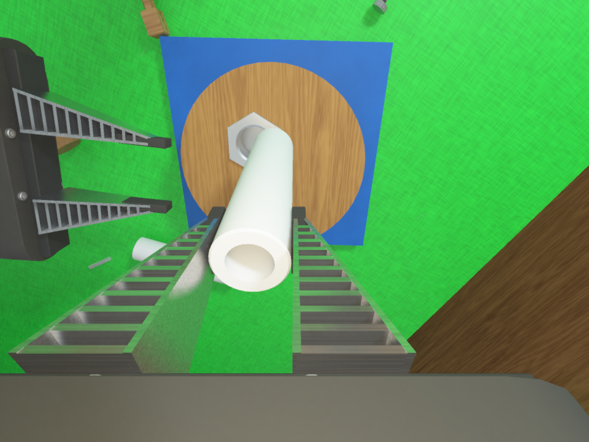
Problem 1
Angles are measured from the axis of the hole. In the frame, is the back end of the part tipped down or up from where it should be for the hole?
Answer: down

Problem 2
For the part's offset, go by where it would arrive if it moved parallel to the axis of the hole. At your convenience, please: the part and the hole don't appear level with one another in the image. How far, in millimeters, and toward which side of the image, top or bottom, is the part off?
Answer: Toward the top, 5 mm

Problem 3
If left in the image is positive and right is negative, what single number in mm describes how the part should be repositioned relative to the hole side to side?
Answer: +19 mm

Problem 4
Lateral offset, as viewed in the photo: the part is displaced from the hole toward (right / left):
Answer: Right

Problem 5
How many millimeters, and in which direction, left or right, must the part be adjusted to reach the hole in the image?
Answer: 19 mm, left
